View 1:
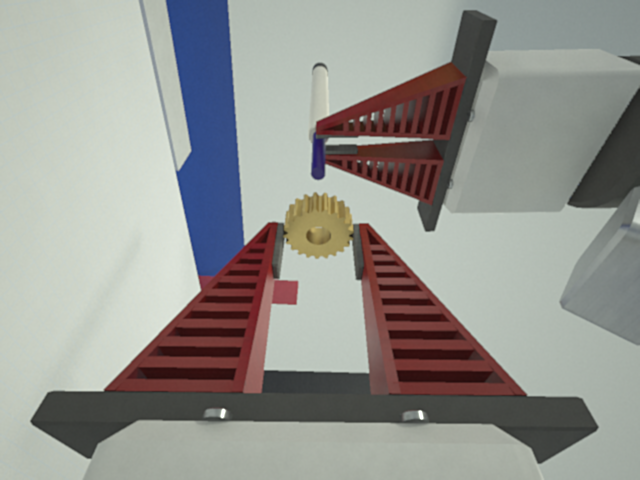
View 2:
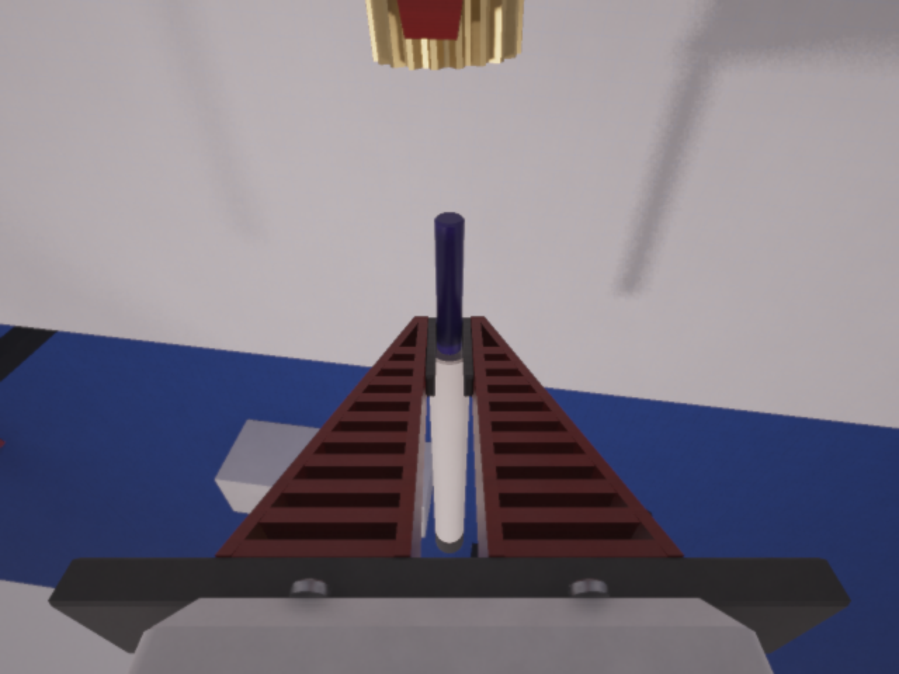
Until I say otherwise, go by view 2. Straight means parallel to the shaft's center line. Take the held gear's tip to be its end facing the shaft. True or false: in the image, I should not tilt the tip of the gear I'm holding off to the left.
False

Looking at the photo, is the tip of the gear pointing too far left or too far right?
It's pointing too far right.
